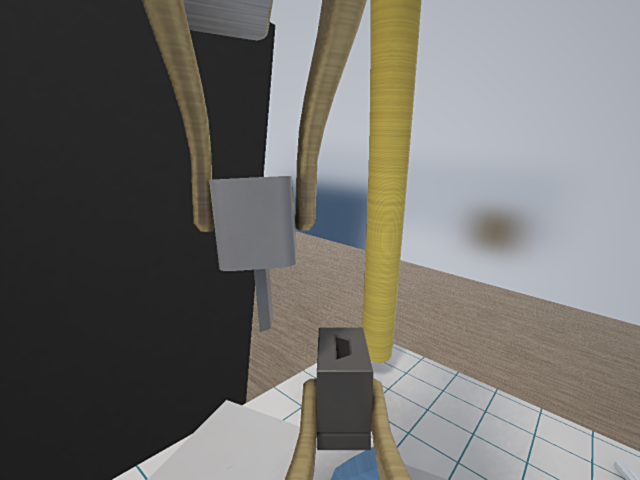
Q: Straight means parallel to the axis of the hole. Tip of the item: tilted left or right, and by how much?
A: Right by 2.8°
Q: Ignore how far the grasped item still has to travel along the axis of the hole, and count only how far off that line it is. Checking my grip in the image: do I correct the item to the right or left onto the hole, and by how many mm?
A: Right, 21.5 mm
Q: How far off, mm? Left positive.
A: 21.5 mm
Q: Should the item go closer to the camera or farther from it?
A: Farther
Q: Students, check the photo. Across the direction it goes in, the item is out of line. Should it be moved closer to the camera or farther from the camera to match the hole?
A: Farther
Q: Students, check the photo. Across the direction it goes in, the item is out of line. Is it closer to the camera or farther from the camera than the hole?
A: Closer
